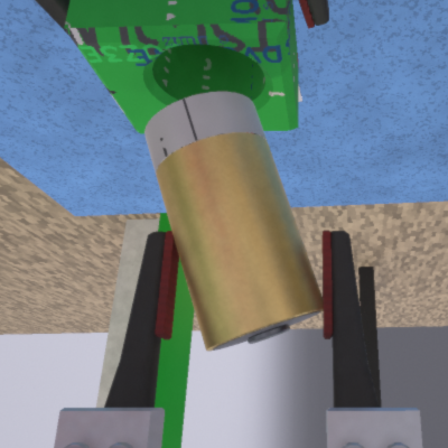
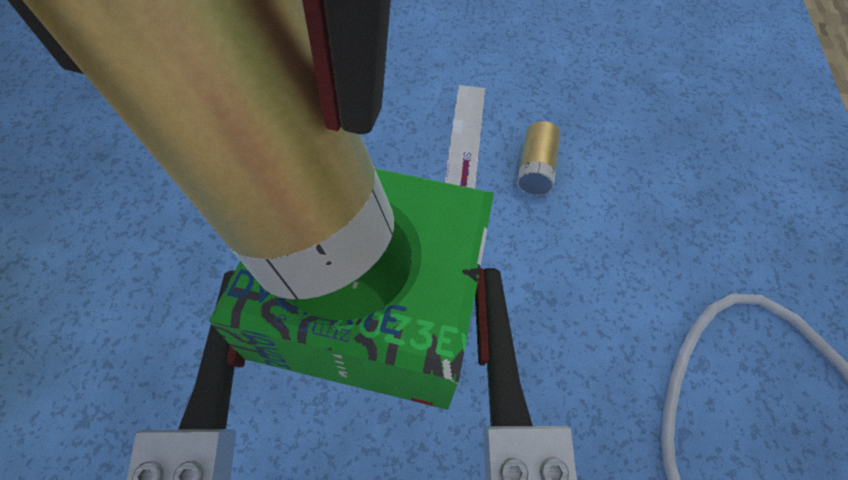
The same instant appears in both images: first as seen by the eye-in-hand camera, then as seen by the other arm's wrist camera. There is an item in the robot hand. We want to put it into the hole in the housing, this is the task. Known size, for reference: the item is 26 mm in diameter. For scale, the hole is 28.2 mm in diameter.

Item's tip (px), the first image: [201, 121]
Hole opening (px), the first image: [209, 85]
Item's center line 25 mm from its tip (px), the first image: [232, 220]
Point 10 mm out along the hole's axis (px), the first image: [206, 120]
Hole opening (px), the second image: [344, 253]
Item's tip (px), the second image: [324, 239]
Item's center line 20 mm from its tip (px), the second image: [268, 147]
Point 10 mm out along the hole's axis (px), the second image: [338, 225]
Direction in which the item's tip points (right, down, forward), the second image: [0.25, 0.67, 0.70]
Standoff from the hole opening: 13.9 mm
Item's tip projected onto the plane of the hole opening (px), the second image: [333, 276]
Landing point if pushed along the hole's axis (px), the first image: [205, 71]
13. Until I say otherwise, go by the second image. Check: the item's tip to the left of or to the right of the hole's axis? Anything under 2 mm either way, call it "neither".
Left
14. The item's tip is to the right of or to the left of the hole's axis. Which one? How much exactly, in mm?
Left, 3.1 mm
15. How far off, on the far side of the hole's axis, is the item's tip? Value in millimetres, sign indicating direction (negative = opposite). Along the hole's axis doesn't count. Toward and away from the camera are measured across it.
-4.9
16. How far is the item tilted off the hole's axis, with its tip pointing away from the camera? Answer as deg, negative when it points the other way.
-15
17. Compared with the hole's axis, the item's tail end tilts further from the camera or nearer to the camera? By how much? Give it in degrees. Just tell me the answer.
Further, 15 deg
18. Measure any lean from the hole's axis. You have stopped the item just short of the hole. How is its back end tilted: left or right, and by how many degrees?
Left, 13°
